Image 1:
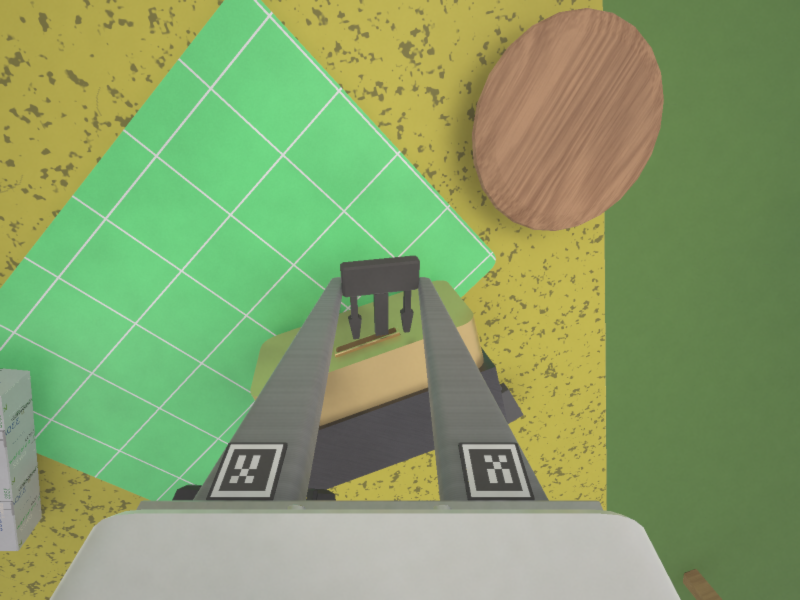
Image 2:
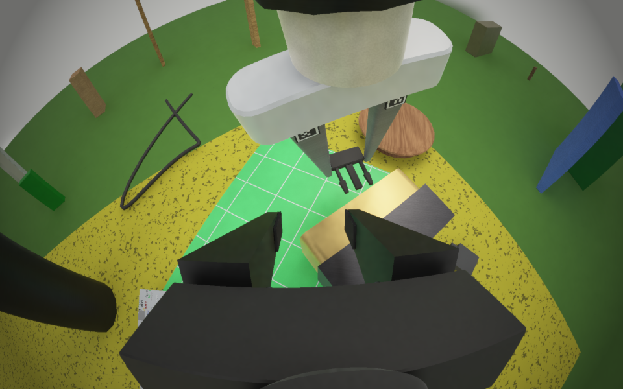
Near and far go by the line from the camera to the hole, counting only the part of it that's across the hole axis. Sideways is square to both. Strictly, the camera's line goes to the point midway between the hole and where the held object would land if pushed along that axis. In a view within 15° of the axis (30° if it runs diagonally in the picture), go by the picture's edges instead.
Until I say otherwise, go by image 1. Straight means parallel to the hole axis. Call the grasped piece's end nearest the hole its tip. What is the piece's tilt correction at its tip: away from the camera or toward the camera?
The tip needs 11° toward the camera.
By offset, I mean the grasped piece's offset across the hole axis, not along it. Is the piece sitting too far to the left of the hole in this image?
No
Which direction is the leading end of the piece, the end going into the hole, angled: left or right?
left
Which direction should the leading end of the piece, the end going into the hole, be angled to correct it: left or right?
right
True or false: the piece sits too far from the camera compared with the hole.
False
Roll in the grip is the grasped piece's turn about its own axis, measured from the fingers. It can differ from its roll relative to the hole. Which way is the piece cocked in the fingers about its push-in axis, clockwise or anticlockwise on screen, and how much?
anticlockwise, 11°
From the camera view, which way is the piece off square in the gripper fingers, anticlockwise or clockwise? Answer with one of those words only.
anticlockwise
